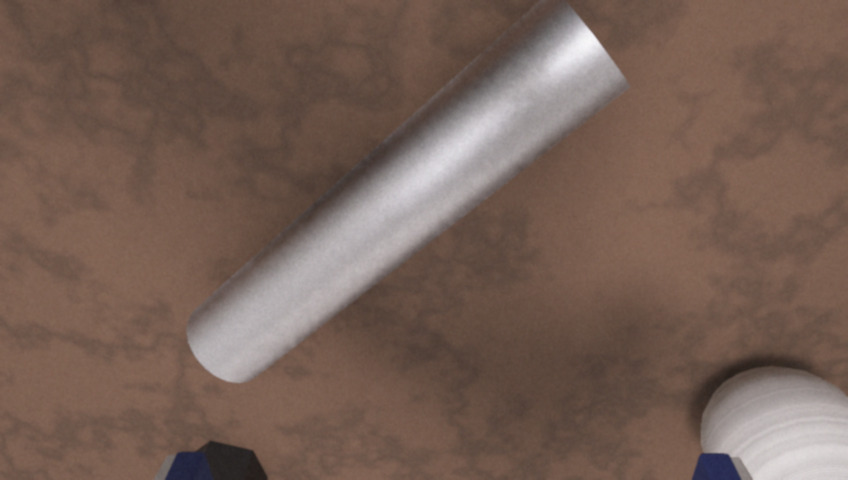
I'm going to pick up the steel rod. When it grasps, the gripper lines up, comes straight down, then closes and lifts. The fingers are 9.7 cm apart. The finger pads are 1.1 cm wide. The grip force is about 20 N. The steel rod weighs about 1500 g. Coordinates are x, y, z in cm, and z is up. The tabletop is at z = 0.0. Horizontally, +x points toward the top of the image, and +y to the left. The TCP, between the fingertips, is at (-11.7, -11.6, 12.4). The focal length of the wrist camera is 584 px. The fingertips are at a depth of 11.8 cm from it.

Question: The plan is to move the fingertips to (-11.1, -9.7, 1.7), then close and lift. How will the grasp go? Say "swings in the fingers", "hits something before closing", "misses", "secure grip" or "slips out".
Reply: slips out

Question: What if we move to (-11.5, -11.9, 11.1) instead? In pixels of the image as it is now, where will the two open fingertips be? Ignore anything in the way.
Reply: (241, 418) and (682, 418)

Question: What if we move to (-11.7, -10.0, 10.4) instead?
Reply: (174, 400) and (590, 400)

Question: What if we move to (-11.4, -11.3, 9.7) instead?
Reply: (233, 369) and (638, 368)

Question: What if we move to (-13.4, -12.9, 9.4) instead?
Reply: (312, 419) and (685, 419)

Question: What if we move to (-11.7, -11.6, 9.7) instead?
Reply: (249, 380) and (651, 379)
